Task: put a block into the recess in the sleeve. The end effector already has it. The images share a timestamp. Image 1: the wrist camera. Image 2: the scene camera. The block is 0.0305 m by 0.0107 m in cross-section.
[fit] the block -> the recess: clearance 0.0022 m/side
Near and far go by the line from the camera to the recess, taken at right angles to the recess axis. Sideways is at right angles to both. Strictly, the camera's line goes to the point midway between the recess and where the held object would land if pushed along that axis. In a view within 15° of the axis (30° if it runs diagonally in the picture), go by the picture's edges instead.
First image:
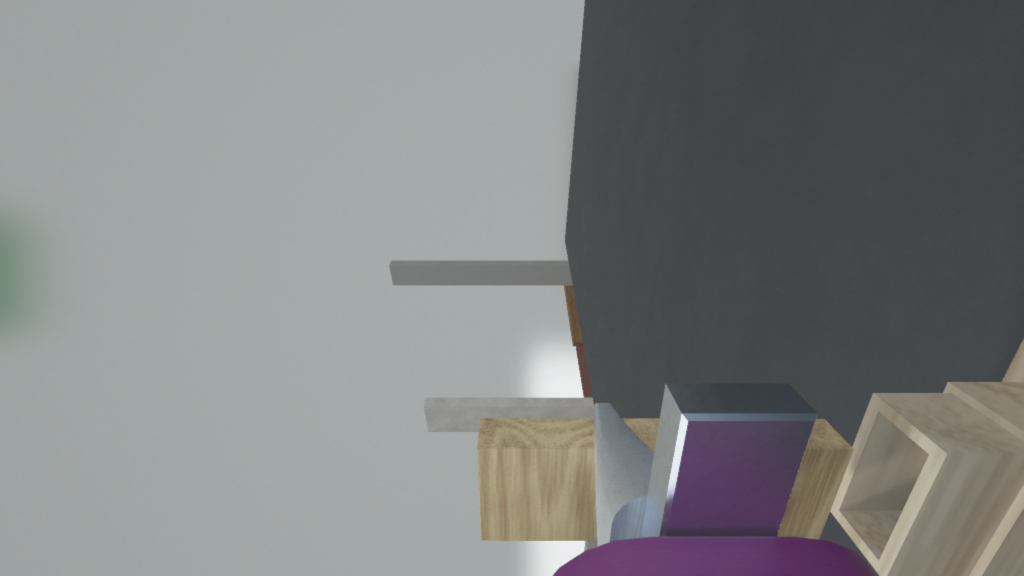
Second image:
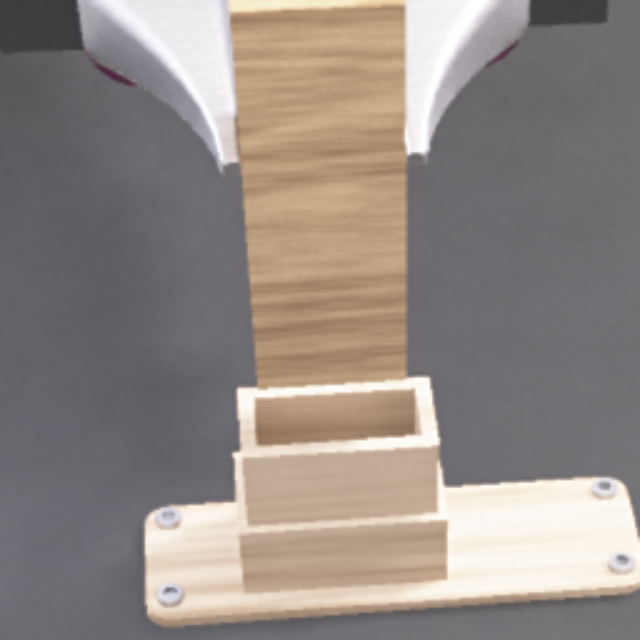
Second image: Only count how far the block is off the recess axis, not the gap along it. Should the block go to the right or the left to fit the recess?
It should go to the right.

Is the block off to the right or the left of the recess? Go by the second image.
It's off to the left.

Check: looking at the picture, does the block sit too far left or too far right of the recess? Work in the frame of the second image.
Too far left

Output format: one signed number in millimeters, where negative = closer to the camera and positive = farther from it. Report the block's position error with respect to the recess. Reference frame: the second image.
-0.7

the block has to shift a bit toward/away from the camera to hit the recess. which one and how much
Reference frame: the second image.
away, 0.7 mm
